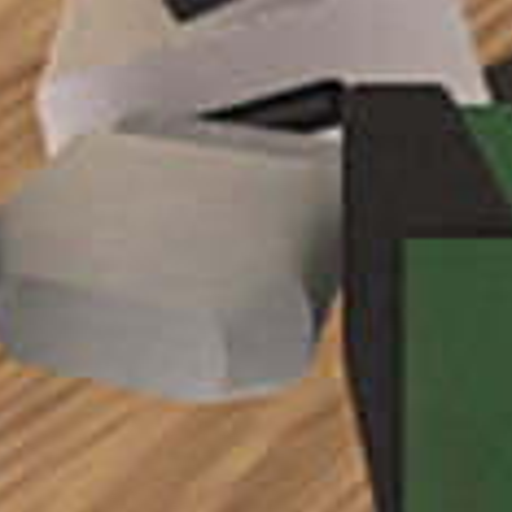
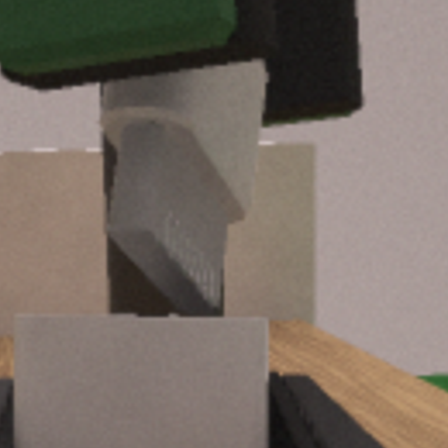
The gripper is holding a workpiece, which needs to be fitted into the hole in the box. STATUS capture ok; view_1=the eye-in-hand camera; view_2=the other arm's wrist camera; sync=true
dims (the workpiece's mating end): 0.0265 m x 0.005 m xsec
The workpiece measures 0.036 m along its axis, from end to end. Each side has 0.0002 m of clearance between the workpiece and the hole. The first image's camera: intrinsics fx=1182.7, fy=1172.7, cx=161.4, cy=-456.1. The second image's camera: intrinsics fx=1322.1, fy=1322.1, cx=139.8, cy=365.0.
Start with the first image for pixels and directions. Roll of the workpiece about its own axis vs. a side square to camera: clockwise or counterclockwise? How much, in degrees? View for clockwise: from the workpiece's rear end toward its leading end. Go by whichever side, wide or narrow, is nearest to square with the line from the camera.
Counterclockwise, 35°
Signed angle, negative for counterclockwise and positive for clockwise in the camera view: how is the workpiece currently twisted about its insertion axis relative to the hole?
16°
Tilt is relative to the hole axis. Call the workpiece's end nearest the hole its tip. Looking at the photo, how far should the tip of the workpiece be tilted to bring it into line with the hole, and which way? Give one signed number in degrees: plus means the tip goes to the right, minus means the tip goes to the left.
-19°
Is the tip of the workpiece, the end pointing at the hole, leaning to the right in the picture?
Yes
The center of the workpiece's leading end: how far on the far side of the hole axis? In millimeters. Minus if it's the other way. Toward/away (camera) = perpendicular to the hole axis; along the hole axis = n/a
0.1
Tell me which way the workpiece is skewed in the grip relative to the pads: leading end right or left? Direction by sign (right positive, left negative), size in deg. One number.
20
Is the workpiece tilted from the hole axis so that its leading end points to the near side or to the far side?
Far side
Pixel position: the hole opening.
x=235, y=130
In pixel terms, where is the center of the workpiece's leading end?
x=237, y=148
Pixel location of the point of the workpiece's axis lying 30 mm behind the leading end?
x=132, y=295
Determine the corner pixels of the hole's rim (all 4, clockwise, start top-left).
x=110, y=139, x=346, y=72, x=360, y=121, x=124, y=188
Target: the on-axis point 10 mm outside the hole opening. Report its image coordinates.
x=239, y=171
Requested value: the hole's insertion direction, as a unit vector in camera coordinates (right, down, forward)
[0.02, 0.08, 1.00]
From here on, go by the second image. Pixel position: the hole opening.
x=166, y=316
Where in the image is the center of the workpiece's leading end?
x=165, y=275
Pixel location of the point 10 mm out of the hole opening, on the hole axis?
x=167, y=223
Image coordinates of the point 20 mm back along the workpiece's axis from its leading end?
x=187, y=107
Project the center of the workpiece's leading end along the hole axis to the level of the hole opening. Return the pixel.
x=165, y=316
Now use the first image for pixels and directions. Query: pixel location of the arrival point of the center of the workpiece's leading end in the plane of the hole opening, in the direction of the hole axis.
x=235, y=131
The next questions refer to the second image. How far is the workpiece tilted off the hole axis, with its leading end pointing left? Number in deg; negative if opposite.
7
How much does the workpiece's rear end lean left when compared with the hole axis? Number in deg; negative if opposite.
-7
